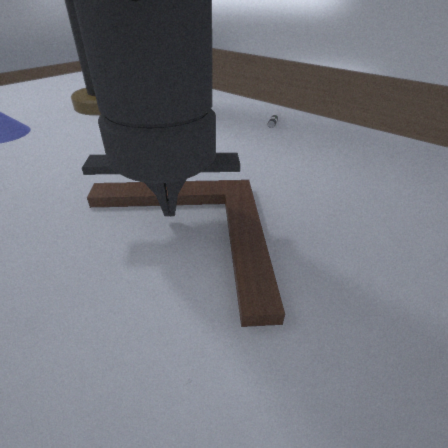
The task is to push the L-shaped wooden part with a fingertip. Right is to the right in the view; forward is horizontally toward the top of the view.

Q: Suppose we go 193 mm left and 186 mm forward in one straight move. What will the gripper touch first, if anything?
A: The L-shaped wooden part
